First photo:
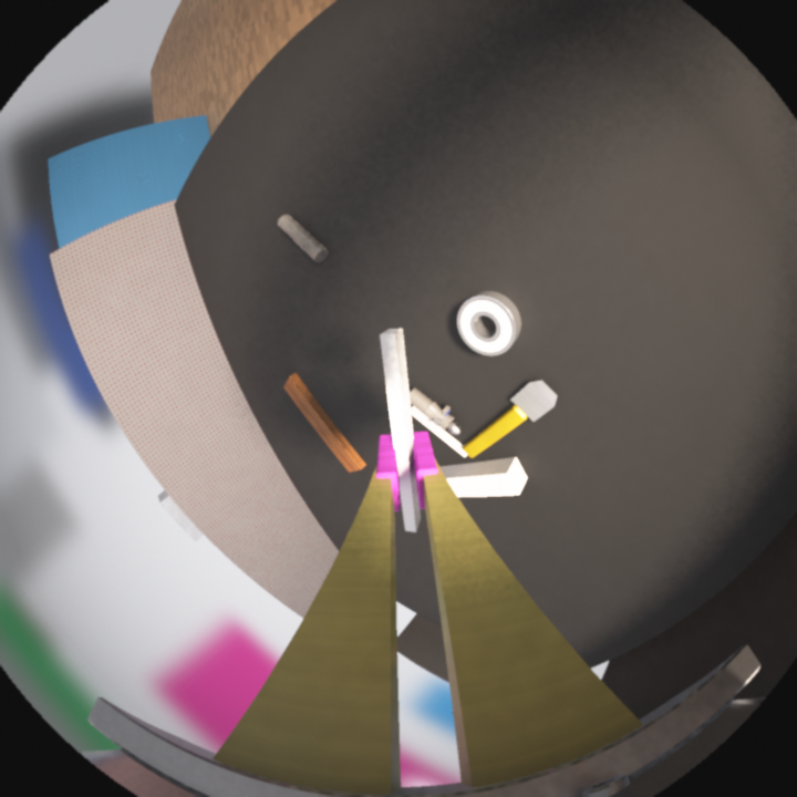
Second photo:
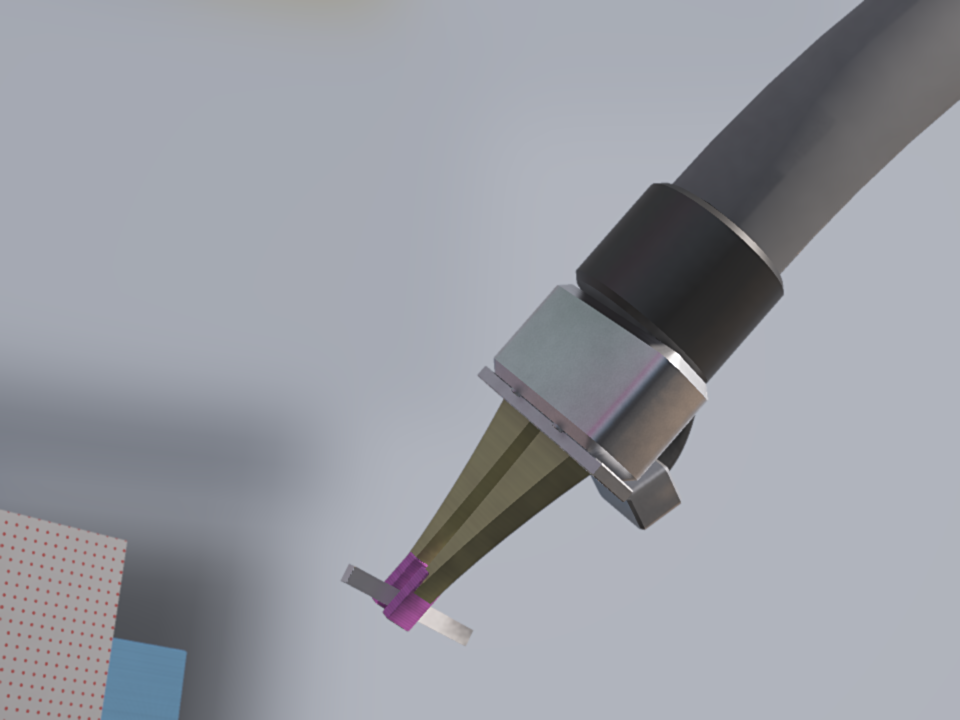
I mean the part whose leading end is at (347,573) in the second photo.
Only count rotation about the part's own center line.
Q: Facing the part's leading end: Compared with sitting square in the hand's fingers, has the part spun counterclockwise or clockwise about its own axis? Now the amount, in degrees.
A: Counterclockwise, 18°
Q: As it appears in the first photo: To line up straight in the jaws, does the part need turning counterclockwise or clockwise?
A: Counterclockwise
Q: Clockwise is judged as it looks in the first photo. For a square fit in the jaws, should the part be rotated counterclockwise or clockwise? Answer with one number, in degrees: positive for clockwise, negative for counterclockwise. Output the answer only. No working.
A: -18
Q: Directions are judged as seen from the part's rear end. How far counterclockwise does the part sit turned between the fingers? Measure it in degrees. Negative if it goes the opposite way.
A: -18
